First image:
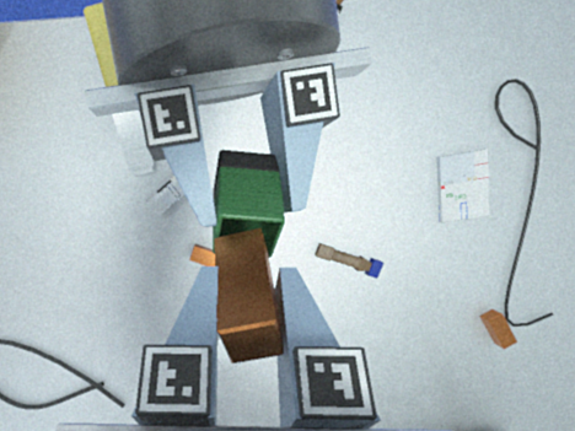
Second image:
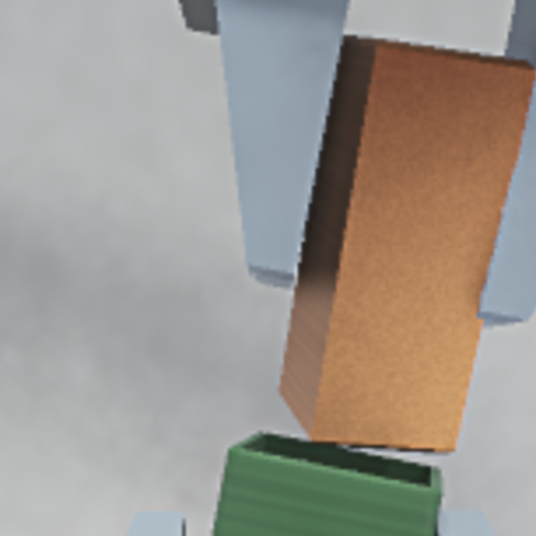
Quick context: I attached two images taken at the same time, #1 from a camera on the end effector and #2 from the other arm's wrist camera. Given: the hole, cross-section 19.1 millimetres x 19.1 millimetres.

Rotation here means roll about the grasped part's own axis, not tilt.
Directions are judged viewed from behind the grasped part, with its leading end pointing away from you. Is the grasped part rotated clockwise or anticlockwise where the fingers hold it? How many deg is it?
Anticlockwise, 14.9°
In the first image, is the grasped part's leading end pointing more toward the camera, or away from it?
Away
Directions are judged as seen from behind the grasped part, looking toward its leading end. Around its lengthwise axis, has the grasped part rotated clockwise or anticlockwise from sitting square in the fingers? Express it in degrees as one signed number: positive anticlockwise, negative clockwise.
14.9
